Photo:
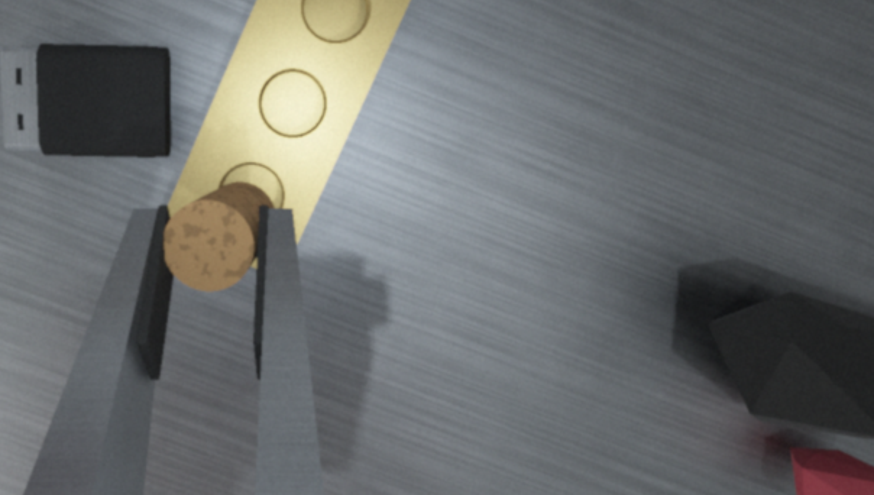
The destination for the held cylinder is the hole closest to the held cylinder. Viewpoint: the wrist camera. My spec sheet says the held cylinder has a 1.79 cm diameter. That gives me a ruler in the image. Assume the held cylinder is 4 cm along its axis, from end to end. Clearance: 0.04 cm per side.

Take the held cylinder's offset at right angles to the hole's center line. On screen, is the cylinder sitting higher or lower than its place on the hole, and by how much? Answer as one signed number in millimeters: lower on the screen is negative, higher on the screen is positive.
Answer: -1.0 mm
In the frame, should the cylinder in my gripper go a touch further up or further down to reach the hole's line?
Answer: up
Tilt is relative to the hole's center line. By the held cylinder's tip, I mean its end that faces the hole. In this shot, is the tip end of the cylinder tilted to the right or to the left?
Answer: It's tilted to the right.
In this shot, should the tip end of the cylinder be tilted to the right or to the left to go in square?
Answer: It should be tilted to the left.
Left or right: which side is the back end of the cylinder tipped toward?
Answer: Left
